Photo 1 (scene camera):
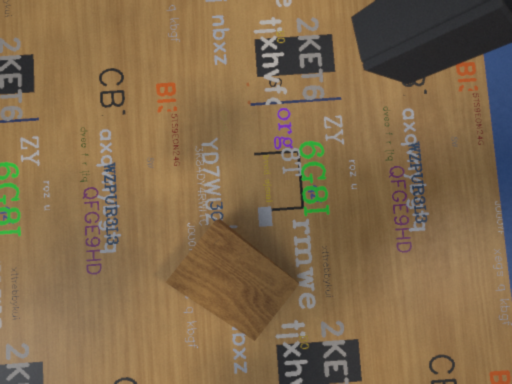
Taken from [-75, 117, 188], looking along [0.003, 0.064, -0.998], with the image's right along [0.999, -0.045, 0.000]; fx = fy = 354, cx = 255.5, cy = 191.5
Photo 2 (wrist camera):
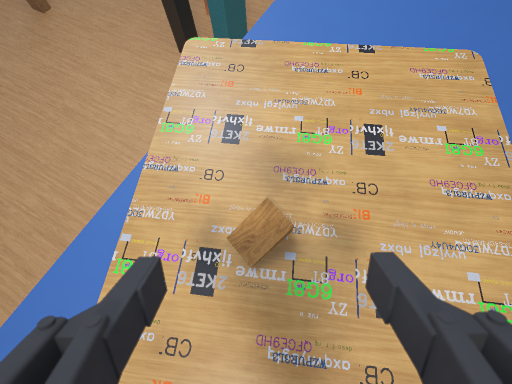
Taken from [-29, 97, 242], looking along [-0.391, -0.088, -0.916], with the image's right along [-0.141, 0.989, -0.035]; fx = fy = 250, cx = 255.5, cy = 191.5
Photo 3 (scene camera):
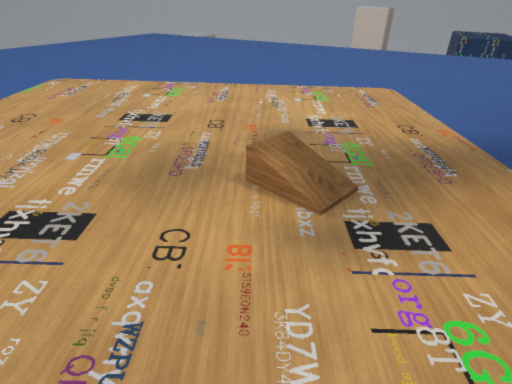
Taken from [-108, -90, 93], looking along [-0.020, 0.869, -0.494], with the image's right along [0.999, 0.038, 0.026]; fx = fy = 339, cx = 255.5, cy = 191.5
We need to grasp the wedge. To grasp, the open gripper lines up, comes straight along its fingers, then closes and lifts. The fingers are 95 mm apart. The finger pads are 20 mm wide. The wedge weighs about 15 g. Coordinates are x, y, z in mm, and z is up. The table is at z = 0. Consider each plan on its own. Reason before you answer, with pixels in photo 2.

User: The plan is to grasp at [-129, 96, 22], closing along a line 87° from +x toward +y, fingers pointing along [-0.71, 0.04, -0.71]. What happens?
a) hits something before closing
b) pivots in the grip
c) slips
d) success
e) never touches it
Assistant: Open fingertips: [230, 180] and [327, 197]
Their height above the table: 22 mm
Way in: clear.
The fingers overlap it by 9 mm from their tips.
They meet a corner or a slope.
That's too steep for friction to hold.
Answer: c

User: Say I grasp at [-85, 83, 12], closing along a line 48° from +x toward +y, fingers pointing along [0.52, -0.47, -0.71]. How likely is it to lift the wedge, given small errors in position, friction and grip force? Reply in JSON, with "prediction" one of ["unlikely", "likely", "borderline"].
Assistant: Open fingertips: [227, 197] and [293, 274]
Their height above the table: 12 mm
Way in: clear.
The fingers overlap it by 21 mm from their tips.
Width at the pads: 36 mm
Once gripped, the pads press on it head-on.
Weight: about 15 g
Center of mass: [264, 228]
The pads can hold that.
Answer: {"prediction": "likely"}

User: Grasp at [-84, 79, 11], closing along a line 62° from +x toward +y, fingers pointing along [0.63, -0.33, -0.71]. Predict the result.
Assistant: Open fingertips: [214, 207] and [296, 264]
Their height above the table: 11 mm
Way in: clear.
The fingers overlap it by 25 mm from their tips.
Width at the pads: 41 mm
Once gripped, the pads press on it about 5° from head-on.
Weight: about 15 g
Center of mass: [264, 228]
The pads can hold that.
Answer: It's held firmly, and lifts cleanly.

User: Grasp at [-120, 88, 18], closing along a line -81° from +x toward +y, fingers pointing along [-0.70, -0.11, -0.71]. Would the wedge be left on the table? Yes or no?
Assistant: Open fingertips: [219, 198] and [317, 196]
Their height above the table: 18 mm
Way in: clear.
The fingers overlap it by 15 mm from their tips.
They meet a corner or a slope.
That's too steep for friction to hold.
Answer: Yes
